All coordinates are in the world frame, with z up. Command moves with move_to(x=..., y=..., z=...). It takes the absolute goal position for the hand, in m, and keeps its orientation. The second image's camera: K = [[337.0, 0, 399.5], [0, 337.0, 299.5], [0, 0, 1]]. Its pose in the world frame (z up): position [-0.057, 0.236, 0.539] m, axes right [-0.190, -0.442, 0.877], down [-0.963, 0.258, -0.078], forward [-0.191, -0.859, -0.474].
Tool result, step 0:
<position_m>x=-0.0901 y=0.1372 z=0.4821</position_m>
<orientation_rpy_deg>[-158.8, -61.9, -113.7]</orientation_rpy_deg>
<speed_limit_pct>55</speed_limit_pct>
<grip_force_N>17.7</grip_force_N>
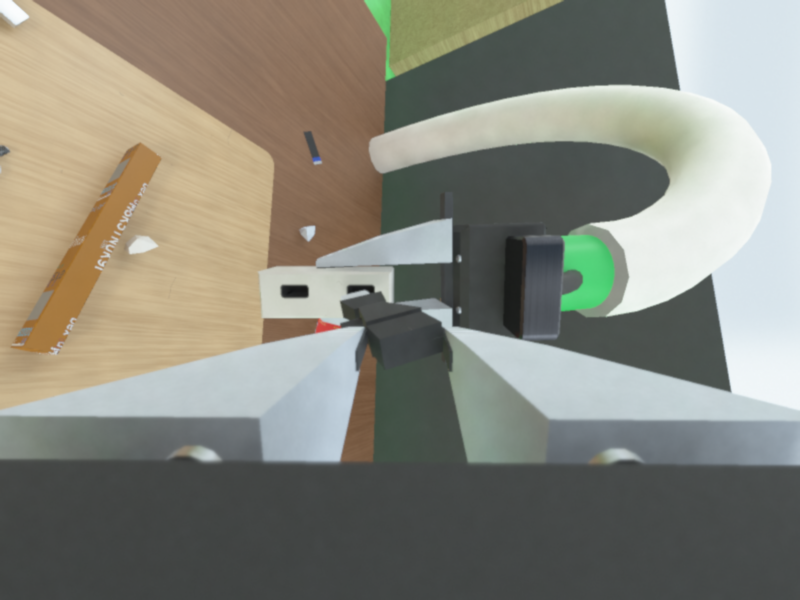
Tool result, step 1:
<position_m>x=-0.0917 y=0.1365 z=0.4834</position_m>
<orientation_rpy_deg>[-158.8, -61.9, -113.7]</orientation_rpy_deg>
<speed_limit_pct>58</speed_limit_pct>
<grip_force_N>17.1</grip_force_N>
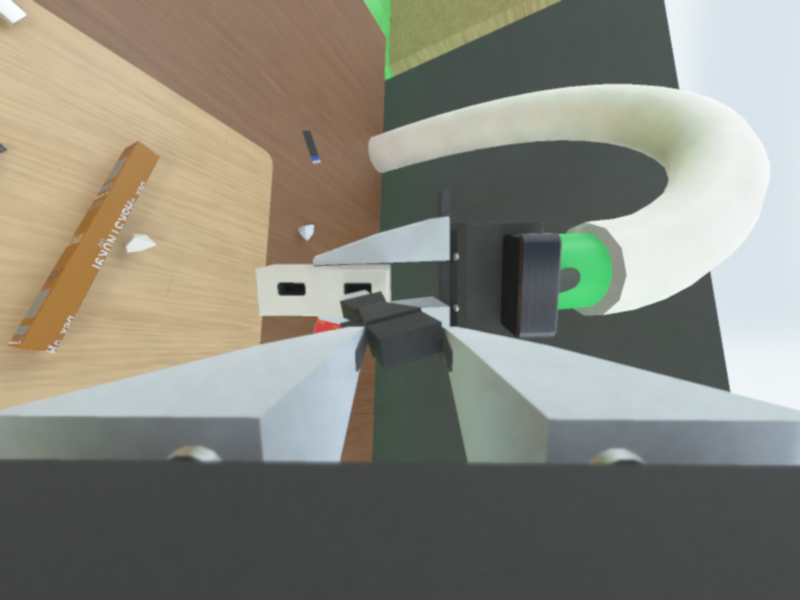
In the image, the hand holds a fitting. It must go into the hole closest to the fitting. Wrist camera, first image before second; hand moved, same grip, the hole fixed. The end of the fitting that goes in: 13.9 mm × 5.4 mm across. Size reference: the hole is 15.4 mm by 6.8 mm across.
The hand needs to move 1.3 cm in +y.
move_to(x=-0.0917, y=0.1495, z=0.4834)
